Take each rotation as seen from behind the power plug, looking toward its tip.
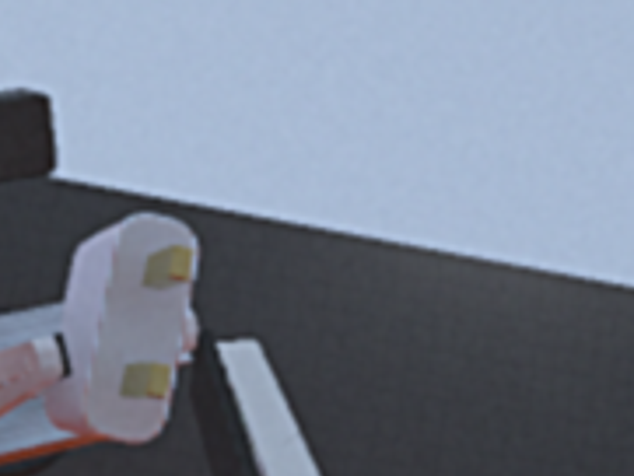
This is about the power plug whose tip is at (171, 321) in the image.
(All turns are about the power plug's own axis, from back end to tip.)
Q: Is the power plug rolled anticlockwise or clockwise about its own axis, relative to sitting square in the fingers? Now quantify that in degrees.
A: 25° anticlockwise
